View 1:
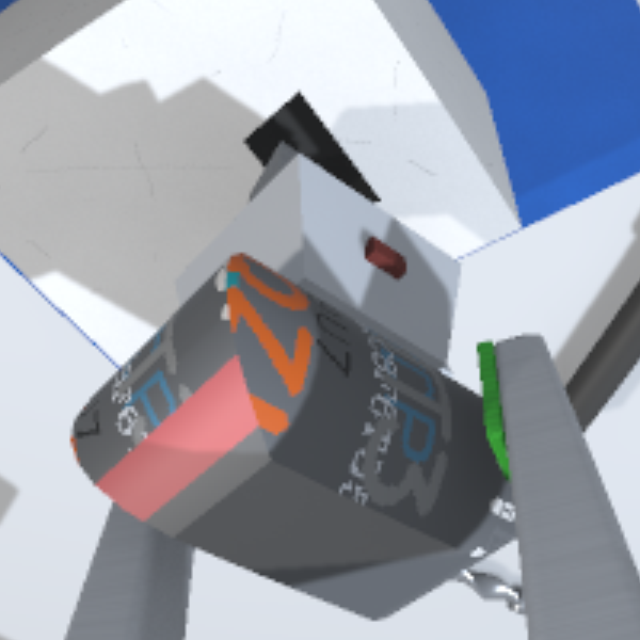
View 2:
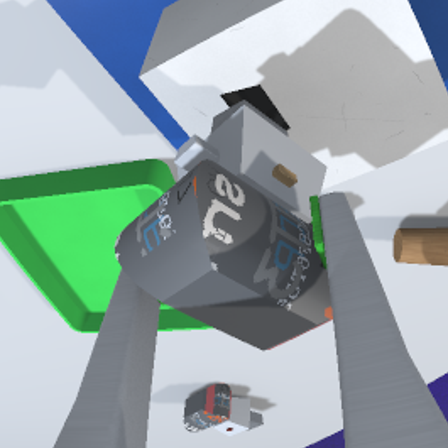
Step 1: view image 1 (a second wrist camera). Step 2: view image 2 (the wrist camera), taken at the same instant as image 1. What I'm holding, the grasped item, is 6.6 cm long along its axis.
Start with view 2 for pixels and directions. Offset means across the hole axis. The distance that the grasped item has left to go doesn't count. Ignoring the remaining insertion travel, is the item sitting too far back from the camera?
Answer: No.
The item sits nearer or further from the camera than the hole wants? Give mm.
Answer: Nearer, 2 mm.
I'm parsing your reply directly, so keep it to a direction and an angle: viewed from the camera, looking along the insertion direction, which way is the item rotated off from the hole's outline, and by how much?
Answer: counterclockwise 17°
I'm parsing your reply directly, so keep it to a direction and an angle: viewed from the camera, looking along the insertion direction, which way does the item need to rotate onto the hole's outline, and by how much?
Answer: clockwise 17°
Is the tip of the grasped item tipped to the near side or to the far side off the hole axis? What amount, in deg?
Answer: 0 deg
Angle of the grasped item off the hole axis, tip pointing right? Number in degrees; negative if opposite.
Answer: 1
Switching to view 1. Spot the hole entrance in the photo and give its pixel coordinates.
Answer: (308, 165)
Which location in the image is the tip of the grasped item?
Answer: (315, 198)
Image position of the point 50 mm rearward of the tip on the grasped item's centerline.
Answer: (323, 440)
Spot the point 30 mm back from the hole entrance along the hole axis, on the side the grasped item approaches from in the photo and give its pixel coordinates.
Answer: (307, 284)
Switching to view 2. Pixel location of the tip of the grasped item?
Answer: (254, 125)
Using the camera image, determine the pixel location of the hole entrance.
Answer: (258, 114)
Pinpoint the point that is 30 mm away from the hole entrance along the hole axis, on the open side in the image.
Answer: (255, 181)
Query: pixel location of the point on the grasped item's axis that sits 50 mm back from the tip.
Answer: (244, 256)
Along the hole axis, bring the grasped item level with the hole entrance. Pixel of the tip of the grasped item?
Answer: (255, 111)
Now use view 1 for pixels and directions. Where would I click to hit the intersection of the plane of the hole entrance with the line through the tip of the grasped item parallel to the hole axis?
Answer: (315, 172)
